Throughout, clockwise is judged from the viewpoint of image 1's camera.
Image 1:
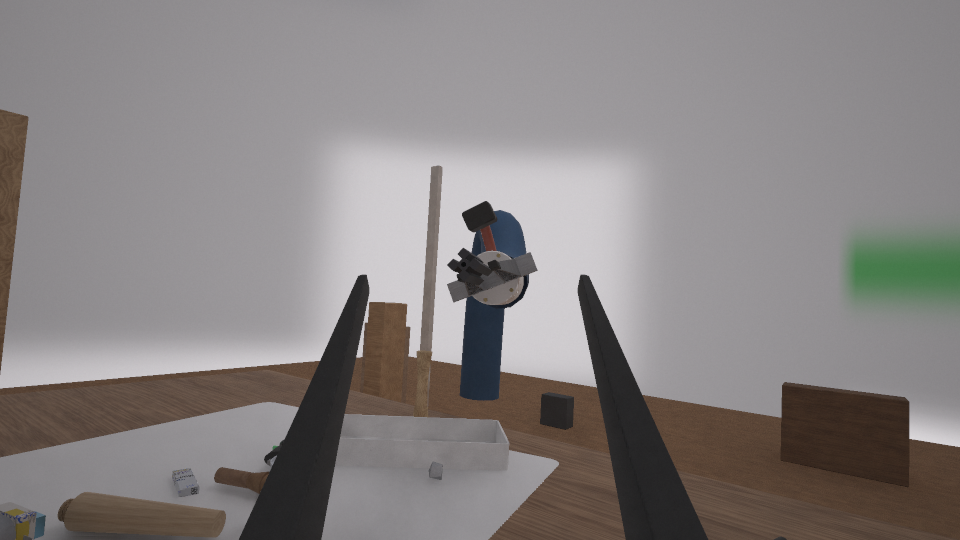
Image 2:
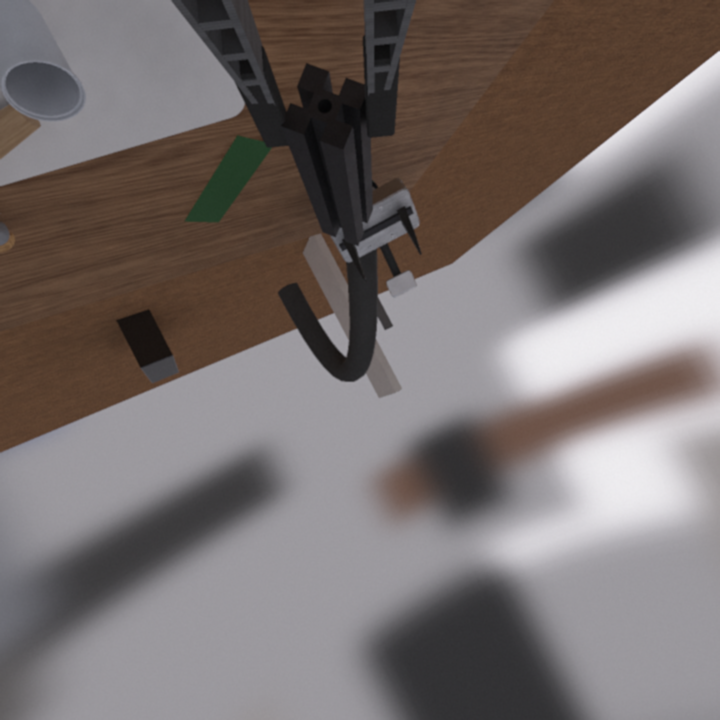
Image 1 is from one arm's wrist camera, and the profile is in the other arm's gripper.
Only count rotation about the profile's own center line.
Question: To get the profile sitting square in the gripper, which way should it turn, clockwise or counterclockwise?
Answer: clockwise
